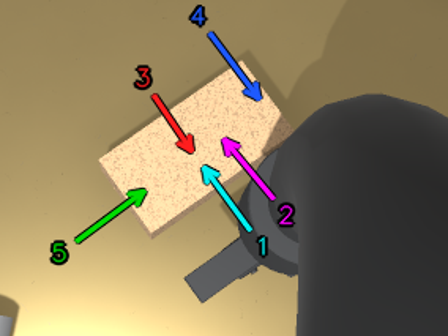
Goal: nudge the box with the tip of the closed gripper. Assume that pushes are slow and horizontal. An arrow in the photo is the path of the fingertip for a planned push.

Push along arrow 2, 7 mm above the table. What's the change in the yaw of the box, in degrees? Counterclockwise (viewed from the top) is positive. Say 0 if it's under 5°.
17
